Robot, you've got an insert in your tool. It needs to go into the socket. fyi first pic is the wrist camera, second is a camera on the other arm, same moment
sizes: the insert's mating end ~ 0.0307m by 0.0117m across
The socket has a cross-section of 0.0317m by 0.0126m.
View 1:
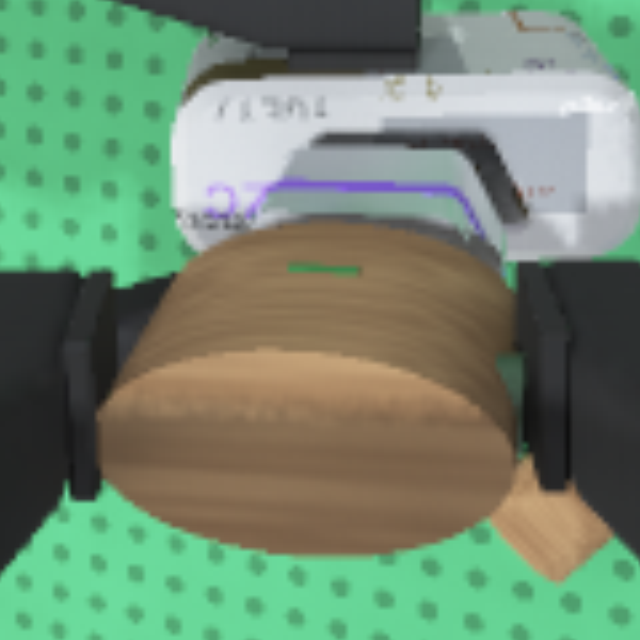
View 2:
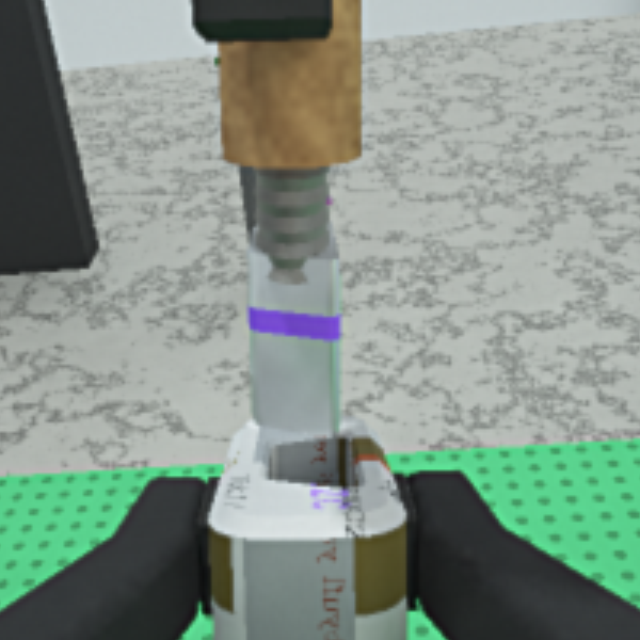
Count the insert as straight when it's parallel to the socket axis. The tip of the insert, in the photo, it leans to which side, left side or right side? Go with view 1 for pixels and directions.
right
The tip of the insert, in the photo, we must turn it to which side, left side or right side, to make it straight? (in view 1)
left
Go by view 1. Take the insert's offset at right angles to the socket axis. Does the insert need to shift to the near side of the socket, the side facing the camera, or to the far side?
far
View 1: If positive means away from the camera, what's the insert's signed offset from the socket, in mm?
-2.6 mm
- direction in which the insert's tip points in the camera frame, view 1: [0.17, -0.23, 0.96]
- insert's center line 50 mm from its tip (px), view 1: (320, 380)
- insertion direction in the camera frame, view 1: [0.02, -0.22, 0.98]
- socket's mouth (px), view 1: (403, 181)
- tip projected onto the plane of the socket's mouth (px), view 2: (296, 463)
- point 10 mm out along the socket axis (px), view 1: (408, 208)
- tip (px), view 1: (378, 191)
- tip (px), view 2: (295, 399)
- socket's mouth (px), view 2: (310, 456)
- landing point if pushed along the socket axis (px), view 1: (374, 166)
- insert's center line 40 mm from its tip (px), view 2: (291, 114)
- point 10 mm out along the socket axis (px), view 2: (309, 390)
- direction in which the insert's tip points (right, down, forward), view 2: [0.01, 0.96, 0.27]
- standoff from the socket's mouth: 9.5 mm
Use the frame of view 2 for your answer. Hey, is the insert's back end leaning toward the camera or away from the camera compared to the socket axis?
toward
